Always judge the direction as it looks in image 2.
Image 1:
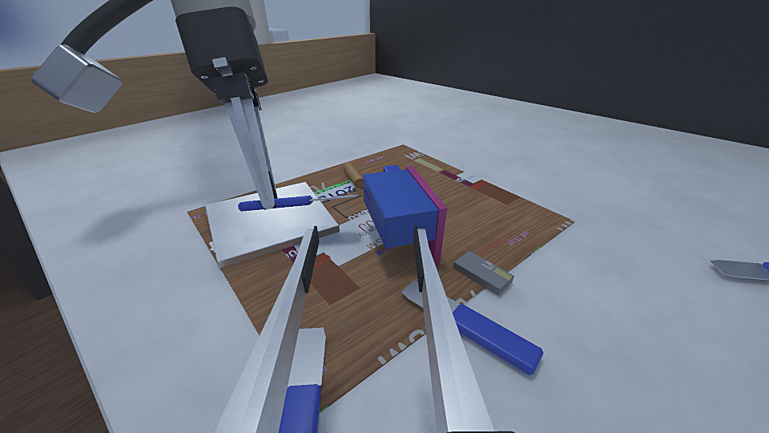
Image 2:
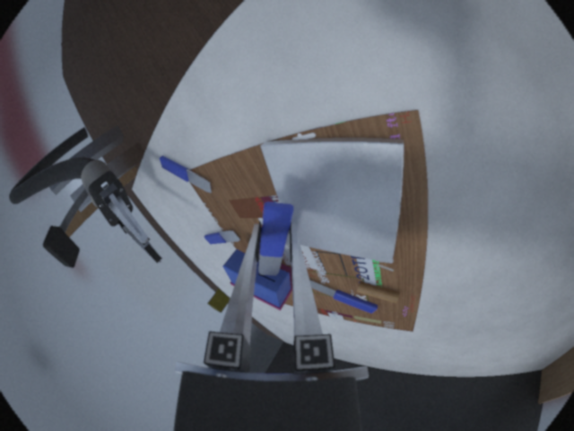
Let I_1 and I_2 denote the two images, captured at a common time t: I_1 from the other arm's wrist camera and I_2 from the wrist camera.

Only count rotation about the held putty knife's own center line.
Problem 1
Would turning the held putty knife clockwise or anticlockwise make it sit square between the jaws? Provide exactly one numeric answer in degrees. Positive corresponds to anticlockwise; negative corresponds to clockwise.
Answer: 0
